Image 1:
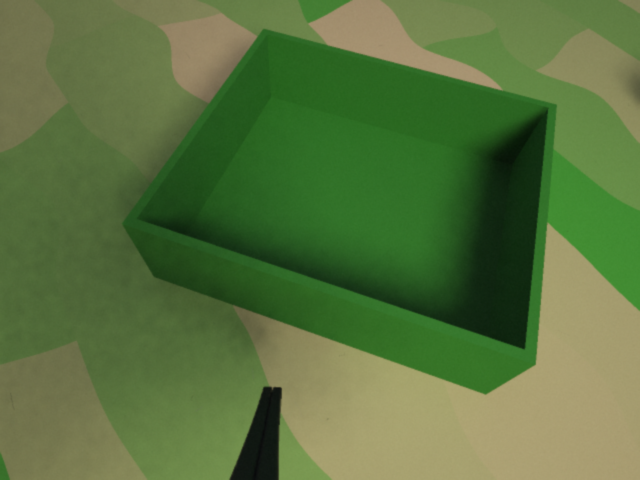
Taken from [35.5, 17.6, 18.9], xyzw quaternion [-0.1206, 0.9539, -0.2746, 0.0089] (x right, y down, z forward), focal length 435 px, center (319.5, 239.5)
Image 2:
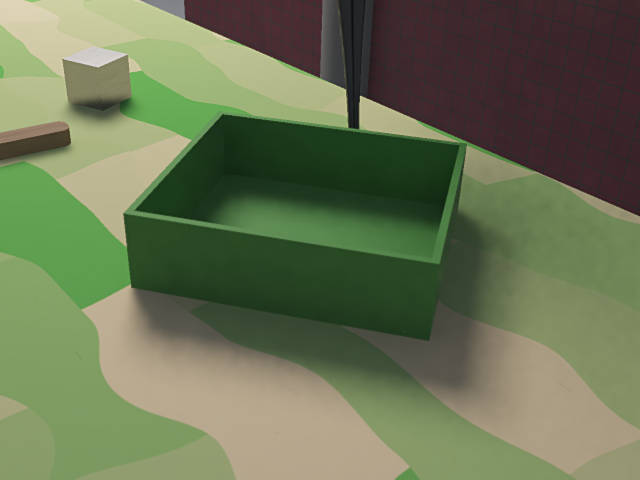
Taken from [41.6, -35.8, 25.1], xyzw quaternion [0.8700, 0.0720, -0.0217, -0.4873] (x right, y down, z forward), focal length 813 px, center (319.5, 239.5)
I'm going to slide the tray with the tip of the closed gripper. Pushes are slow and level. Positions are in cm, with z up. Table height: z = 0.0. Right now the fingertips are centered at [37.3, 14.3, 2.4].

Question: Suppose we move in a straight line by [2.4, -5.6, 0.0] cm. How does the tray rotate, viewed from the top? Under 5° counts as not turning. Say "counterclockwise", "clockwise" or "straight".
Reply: clockwise
